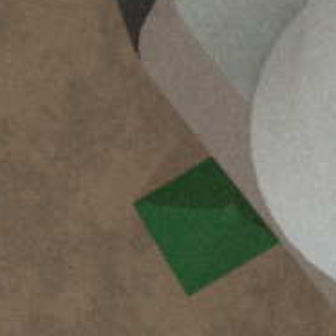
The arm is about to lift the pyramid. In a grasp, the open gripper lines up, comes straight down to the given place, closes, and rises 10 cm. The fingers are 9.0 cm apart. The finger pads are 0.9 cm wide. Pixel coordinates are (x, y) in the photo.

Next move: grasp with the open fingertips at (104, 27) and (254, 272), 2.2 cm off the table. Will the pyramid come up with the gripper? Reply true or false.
true
